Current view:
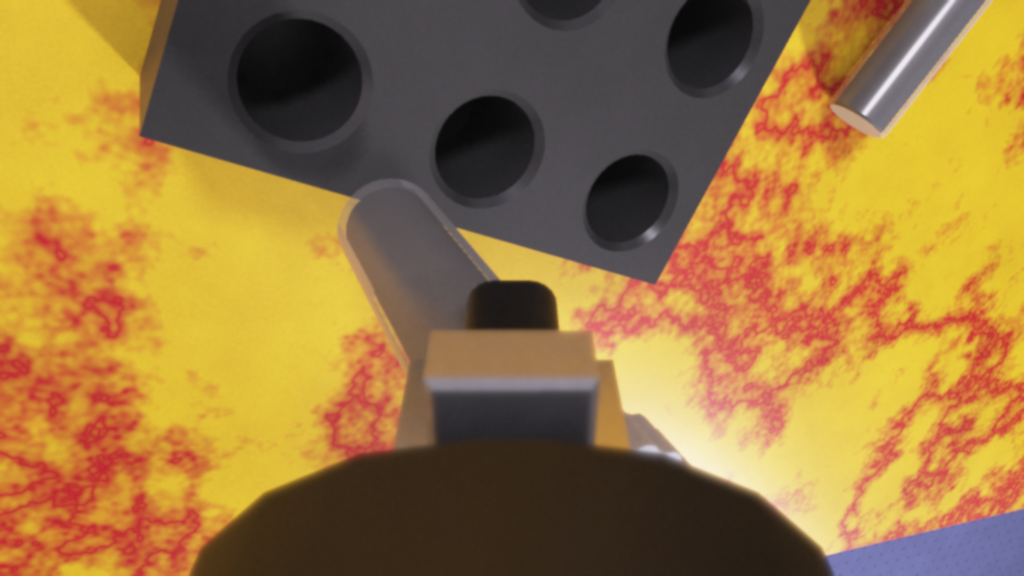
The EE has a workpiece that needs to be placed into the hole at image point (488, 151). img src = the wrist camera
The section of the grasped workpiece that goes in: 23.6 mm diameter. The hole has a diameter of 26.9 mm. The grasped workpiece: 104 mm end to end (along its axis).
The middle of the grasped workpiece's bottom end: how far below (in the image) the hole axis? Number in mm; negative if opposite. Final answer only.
10.6
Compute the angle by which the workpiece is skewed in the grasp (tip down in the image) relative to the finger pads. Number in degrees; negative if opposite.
2
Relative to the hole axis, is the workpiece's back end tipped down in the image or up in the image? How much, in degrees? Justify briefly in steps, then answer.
Tip at [387, 225]
30 mm back along its center line: [424, 281]
If it were straight, that would be at [425, 285]
The difference has a component of 4.7 px up in the image
At about 4.3 px/mm, that's 4.7 / 4.3 = 1.1 mm
Its back end leans asin(1.1 / 30) = 2° that way, so its tip points down in the image
Answer: Up, 2°
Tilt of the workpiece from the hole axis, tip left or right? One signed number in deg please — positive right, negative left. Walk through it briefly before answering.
Tip at [387, 225]
30 mm back along its center line: [424, 281]
If it were straight, that would be at [425, 285]
The difference has a component of 0.3 px left
At about 4.87 px/mm, that's 0.3 / 4.87 = 0.1 mm
Its back end leans asin(0.1 / 30) = 0° that way
Answer: 0
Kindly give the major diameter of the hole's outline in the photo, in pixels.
108 px
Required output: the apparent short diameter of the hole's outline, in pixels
95 px
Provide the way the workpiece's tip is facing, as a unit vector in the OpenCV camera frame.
[-0.38, -0.44, 0.81]
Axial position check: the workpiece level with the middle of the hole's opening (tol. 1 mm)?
No
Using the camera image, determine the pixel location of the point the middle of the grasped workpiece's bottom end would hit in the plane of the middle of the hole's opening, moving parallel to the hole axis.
[376, 209]
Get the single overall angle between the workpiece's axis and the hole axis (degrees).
2°
